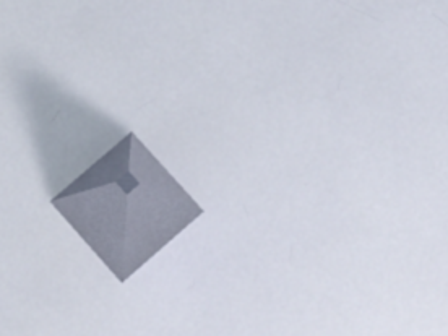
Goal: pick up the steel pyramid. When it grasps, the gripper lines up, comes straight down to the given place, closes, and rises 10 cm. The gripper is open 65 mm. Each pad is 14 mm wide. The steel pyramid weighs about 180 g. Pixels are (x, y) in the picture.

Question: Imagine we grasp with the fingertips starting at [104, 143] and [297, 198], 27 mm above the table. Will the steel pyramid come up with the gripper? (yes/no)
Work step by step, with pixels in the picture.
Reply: Way in: clear.
The fingers overlap it by 9 mm from their tips.
They meet a corner or a slope.
That's too steep for friction to hold.
Answer: no
